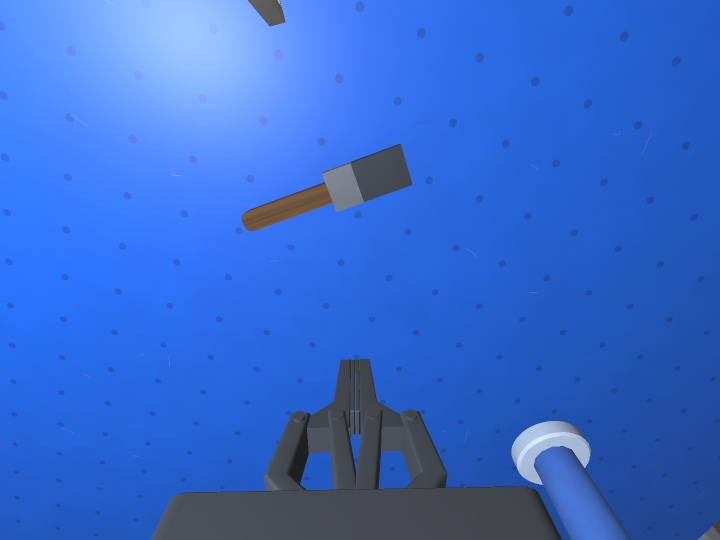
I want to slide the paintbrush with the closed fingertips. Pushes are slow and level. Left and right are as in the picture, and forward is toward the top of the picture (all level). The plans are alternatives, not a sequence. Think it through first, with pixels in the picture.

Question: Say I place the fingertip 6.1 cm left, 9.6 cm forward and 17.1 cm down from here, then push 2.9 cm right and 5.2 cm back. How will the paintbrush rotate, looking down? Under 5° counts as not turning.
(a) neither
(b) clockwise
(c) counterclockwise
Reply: Center of mass: (333, 190)
Path: (281, 149) to (318, 209)
Looking along the push, its line passes 2.1 cm right of the center of mass.
Pushing on the right turns it counterclockwise.
Answer: c

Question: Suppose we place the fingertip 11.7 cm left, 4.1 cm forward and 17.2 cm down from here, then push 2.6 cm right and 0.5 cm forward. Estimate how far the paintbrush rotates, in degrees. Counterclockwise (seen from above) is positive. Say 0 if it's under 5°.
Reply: Center of mass: (333, 190)
Path: (225, 213) to (253, 207)
The line of the push goes through the center of mass.
That leaves almost no lever to turn it.
Answer: 0

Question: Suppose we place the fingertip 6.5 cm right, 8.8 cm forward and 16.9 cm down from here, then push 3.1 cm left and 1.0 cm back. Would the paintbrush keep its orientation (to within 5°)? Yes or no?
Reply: Center of mass: (333, 190)
Path: (429, 159) to (392, 171)
Looking along the push, its line passes 0.1 cm left of the center of mass.
That leaves almost no lever to turn it.
Answer: Yes
